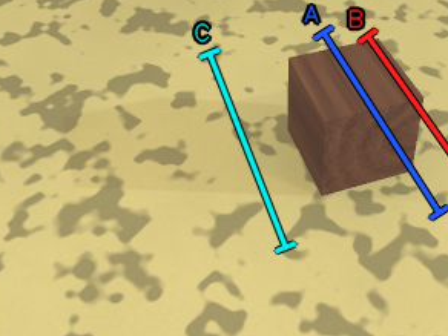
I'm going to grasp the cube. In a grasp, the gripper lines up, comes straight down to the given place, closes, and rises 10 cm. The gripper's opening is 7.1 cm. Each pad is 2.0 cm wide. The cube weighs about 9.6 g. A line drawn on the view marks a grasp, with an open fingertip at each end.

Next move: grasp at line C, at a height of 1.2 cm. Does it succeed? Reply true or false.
false
